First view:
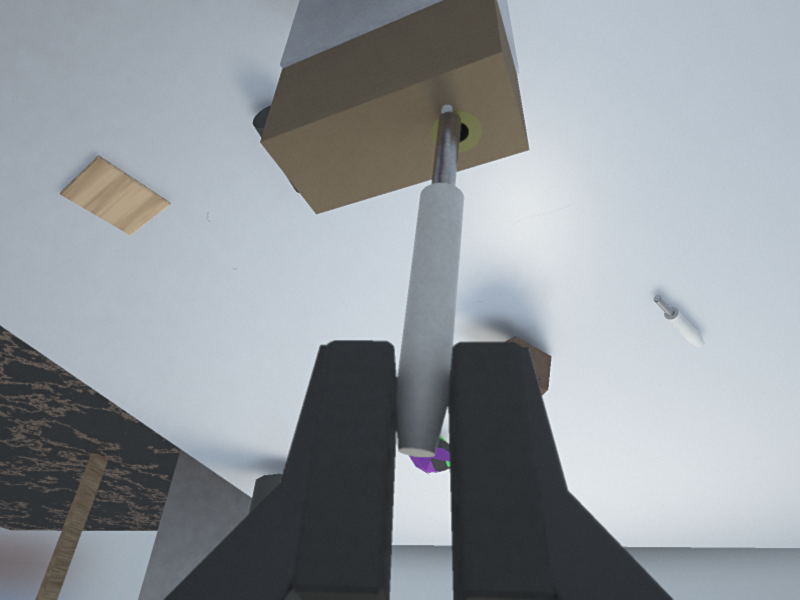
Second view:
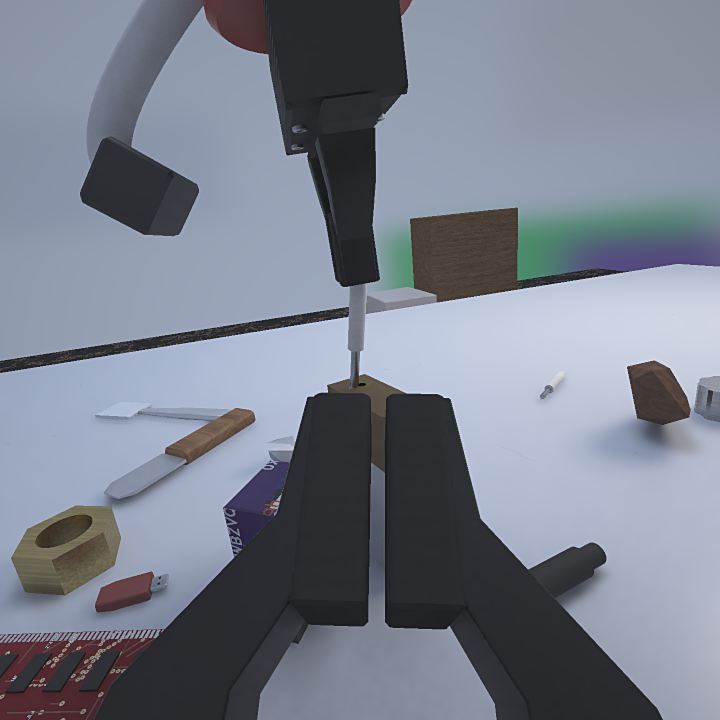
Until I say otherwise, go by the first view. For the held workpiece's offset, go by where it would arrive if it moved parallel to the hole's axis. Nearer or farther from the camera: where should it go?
farther
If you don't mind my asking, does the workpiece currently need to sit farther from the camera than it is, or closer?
farther
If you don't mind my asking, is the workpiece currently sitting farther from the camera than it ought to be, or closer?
closer
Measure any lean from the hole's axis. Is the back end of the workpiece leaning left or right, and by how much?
Left, 5°
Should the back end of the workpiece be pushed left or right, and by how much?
Right, 5°
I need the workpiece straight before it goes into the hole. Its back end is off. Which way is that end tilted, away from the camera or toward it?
Away from the camera.
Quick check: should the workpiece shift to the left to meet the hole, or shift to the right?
It should shift to the right.
